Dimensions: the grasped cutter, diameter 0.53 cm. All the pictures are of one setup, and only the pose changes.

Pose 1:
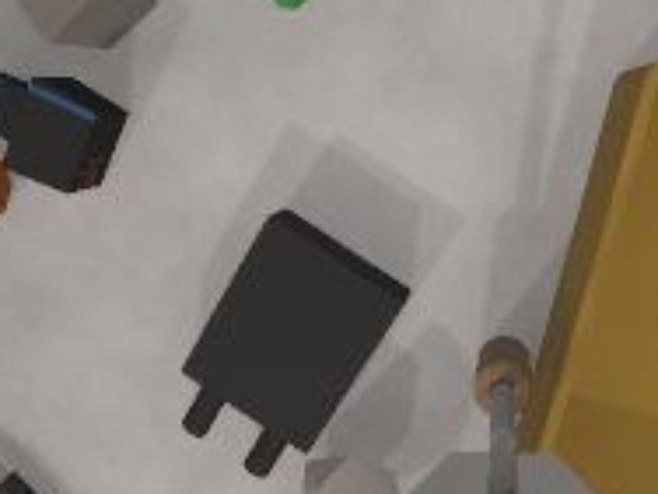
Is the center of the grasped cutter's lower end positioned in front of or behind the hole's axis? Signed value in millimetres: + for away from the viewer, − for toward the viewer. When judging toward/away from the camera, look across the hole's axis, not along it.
-0.1
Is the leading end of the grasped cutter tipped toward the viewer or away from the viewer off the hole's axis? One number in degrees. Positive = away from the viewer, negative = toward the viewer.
0
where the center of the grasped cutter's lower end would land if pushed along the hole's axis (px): [503, 390]
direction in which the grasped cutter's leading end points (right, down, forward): [0.02, -0.25, 0.97]

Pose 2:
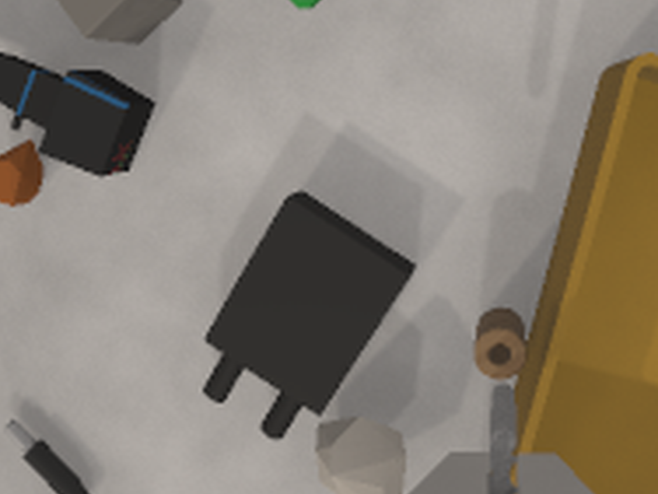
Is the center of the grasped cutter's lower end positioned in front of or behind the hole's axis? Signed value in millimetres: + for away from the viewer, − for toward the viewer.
2.1
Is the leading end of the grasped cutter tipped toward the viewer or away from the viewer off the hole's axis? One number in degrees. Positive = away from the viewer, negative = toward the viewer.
0
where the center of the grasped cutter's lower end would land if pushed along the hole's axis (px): [503, 362]
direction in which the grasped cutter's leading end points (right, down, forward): [0.02, -0.25, 0.97]
